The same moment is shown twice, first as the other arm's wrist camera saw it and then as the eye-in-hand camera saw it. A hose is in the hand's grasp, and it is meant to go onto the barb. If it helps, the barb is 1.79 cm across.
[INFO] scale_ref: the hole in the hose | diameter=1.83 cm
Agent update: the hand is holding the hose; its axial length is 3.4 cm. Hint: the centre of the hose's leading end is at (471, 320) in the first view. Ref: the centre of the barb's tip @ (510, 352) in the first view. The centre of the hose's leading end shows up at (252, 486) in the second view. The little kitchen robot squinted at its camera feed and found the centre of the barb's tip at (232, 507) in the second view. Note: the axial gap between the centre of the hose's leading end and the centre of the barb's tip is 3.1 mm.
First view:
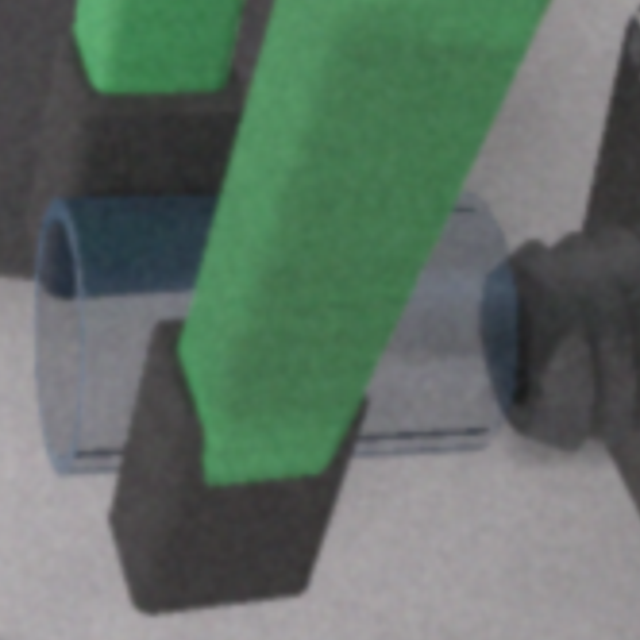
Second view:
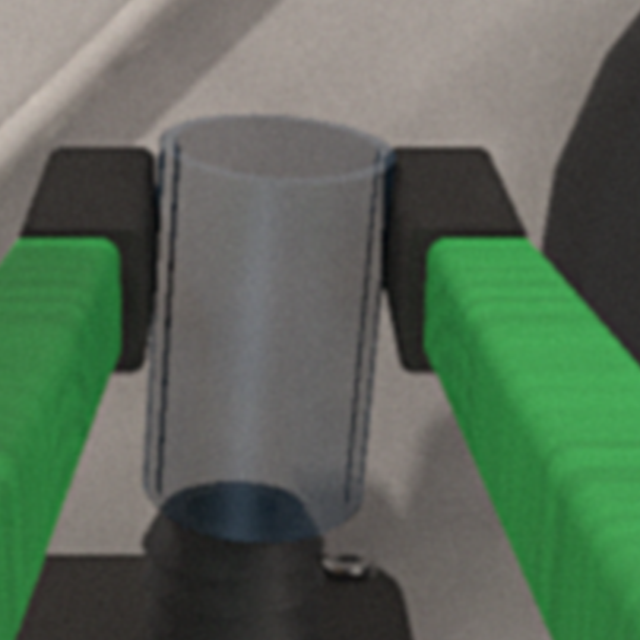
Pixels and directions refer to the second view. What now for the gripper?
Tilt the hose's rear end 4 deg to the left and 7 deg further from the camera, pivoting on its leading end. Move the hose 1.9 mm to the left and 2.6 mm further from the camera. Then guide it straight on.
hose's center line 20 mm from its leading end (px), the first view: (233, 330)
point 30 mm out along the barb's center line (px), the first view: (152, 419)
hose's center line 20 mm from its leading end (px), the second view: (267, 291)
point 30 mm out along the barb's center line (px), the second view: (232, 203)
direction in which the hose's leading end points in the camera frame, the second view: [-0.07, 0.95, 0.30]
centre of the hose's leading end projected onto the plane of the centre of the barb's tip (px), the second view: (252, 517)
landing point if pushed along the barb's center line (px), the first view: (506, 314)
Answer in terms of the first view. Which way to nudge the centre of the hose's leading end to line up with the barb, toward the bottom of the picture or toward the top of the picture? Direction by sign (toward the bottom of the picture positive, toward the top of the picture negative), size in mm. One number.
+3.1
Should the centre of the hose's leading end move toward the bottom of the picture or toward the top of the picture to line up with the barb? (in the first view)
down
